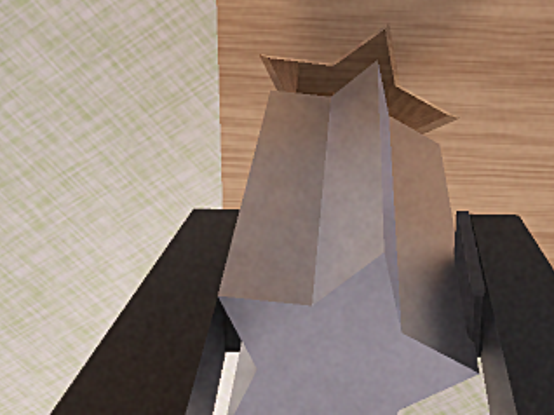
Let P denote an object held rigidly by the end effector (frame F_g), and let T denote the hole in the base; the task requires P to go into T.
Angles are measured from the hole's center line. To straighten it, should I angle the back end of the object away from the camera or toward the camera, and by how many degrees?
Away from the camera, 9 degrees
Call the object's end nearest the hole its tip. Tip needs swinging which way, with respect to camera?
Toward the camera.
